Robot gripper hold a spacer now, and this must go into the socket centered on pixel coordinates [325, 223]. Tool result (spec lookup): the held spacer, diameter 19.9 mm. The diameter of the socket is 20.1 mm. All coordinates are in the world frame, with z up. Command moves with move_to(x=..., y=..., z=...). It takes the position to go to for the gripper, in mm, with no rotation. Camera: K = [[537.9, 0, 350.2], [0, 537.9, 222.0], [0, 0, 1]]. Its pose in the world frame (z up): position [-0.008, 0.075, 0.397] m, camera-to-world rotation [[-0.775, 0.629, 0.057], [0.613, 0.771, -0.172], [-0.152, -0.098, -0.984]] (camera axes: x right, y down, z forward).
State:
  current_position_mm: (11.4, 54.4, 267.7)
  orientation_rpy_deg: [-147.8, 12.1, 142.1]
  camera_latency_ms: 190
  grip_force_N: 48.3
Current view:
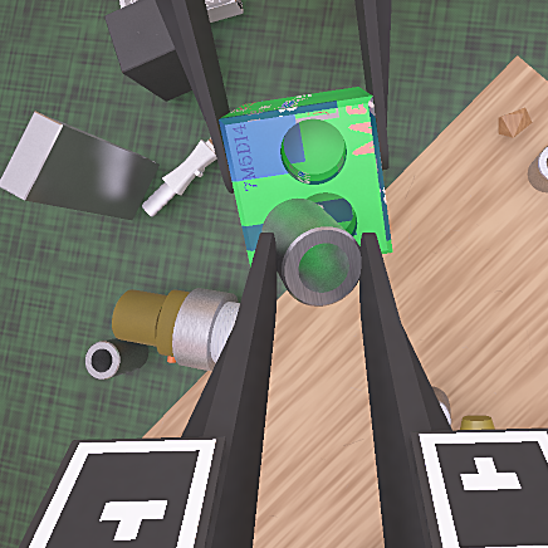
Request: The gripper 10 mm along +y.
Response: move_to(x=11.4, y=64.4, z=267.7)
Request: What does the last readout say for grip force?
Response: 48.3 N
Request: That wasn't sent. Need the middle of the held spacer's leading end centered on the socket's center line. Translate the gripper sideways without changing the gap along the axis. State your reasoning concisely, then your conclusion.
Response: Now at (11.4, 54.4, 267.7)
Move by (-4.8, 6.7, -2.7)
x: 11.4 - 4.8 = 6.6
y: 54.4 + 6.7 = 61.1
z: 267.7 - 2.7 = 265.0
Final answer: move_to(x=6.6, y=61.1, z=265.0)
